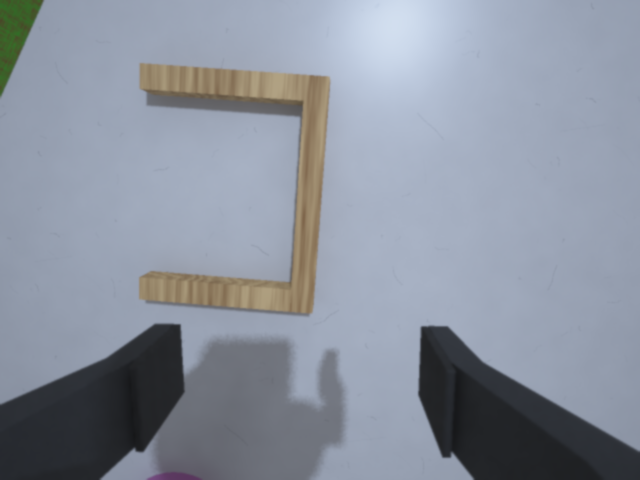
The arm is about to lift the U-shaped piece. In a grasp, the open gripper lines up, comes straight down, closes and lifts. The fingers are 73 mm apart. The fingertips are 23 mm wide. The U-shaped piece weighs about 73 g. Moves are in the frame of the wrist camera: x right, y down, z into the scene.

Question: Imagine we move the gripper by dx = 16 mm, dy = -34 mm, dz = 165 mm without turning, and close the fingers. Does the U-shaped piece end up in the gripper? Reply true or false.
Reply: true
